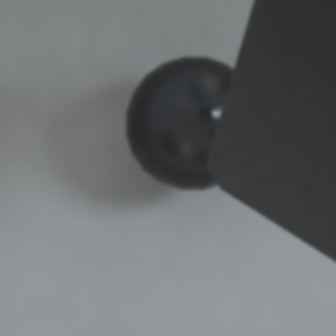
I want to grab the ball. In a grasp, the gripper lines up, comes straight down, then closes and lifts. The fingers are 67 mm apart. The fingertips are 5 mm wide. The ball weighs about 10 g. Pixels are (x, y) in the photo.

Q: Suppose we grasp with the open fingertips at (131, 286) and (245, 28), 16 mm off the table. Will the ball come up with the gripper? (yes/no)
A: yes
